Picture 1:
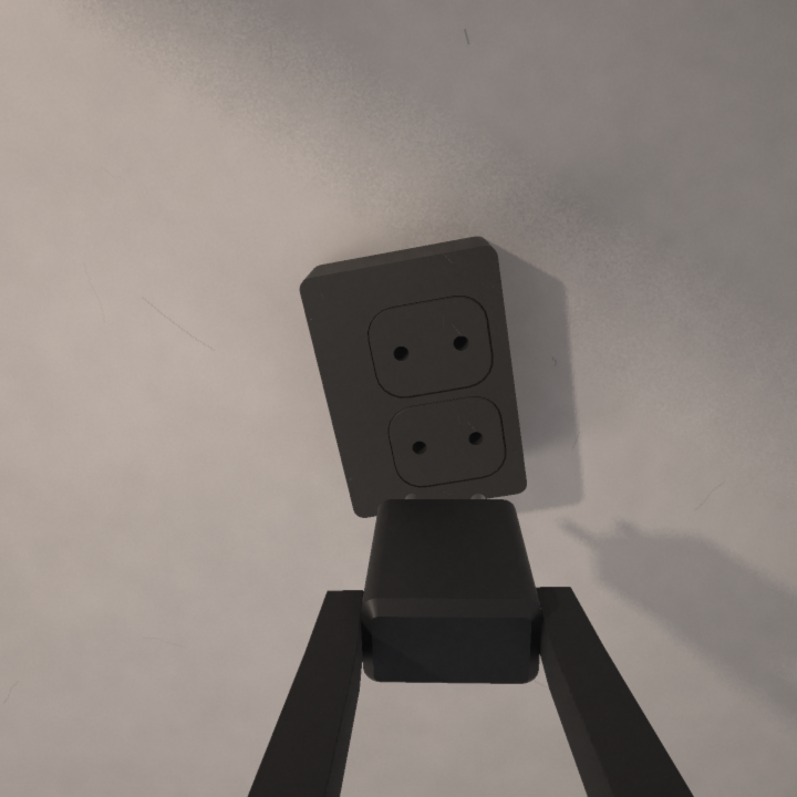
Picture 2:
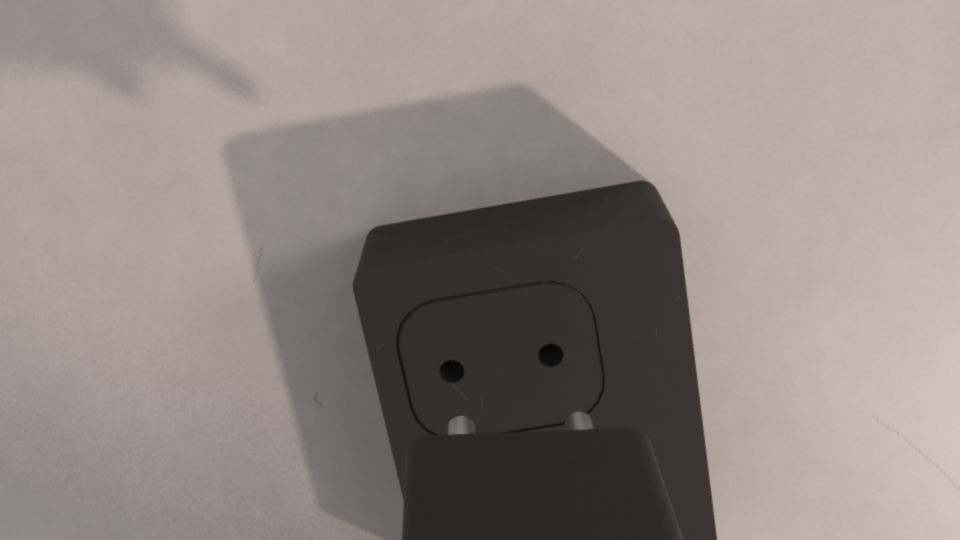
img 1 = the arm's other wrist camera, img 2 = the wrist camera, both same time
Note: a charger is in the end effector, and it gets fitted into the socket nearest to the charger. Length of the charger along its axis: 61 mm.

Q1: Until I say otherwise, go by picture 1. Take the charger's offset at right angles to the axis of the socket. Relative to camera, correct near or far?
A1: Near

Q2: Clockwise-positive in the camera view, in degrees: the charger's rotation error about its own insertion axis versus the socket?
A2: 9°

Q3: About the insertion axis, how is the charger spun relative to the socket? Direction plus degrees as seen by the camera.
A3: CW 9°

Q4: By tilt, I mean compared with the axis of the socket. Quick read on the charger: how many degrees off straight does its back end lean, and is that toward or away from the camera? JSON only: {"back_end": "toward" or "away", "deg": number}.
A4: {"back_end": "toward", "deg": 3}

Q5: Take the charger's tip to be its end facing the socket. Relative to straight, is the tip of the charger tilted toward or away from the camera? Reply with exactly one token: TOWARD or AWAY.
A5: AWAY
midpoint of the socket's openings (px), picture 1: [447, 443]
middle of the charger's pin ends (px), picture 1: [445, 499]
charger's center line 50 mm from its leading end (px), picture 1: [449, 612]
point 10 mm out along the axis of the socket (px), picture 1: [449, 456]
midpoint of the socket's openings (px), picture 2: [501, 363]
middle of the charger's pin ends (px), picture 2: [519, 423]
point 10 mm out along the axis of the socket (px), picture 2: [502, 387]
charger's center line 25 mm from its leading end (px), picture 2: [532, 517]
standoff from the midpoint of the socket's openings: 30.1 mm
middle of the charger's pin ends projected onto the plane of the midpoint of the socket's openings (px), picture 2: [514, 345]
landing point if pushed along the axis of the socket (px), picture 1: [440, 453]
